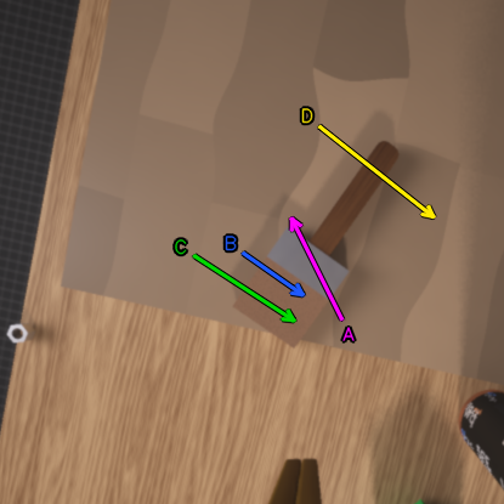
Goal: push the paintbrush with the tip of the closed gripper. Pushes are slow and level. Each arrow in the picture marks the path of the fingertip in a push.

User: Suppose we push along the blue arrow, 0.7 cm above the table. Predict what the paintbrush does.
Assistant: It slides, and turns counterclockwise by about 25° (seen from above).
